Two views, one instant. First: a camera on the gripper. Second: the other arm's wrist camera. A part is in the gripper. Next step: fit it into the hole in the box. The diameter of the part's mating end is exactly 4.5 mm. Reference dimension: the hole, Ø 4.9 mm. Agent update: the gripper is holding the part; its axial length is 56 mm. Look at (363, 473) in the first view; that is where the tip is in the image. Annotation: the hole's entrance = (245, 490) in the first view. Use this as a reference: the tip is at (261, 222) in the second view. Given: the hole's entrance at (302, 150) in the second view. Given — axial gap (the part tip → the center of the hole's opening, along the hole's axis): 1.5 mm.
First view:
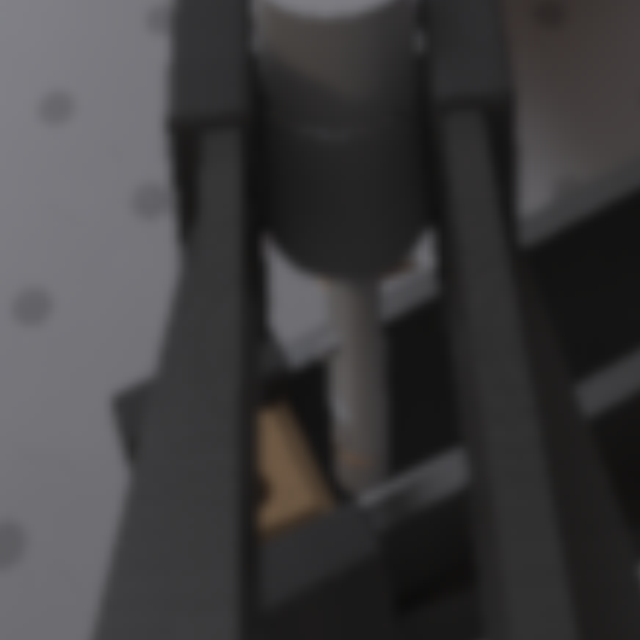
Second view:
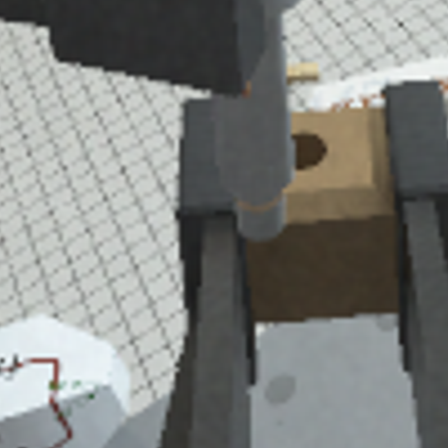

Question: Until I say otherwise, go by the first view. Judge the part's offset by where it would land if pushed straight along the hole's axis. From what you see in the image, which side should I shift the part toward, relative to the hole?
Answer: The left
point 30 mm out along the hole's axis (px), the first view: (222, 237)
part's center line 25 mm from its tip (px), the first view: (351, 262)
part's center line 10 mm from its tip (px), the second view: (254, 143)
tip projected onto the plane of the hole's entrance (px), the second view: (262, 233)
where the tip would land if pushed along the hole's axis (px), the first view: (364, 485)
